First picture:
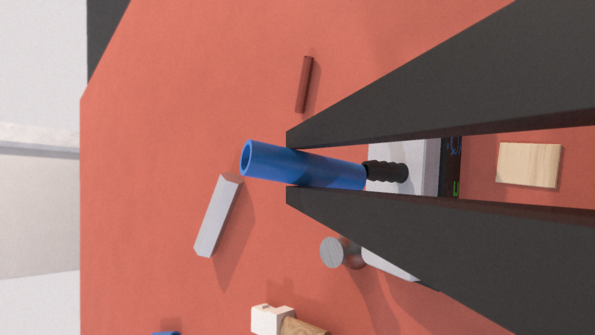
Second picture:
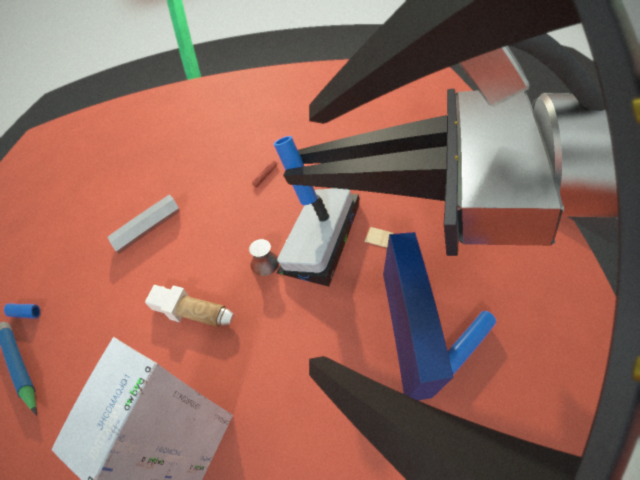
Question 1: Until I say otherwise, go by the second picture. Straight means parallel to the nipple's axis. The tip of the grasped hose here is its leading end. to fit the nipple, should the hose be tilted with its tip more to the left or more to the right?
right

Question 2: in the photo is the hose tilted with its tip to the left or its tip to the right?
left

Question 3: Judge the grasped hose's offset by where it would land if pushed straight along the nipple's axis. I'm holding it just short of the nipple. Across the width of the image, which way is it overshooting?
To the left.

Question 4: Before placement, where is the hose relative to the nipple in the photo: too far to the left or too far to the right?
It's too far to the left.

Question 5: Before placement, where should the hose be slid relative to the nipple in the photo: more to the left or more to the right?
It should be slid more to the right.

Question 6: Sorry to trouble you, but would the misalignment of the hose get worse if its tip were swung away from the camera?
No

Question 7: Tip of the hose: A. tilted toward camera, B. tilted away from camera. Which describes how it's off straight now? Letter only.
A

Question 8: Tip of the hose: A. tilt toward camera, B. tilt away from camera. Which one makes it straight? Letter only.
B

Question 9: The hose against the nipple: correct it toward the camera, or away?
away

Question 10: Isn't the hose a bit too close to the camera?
Yes
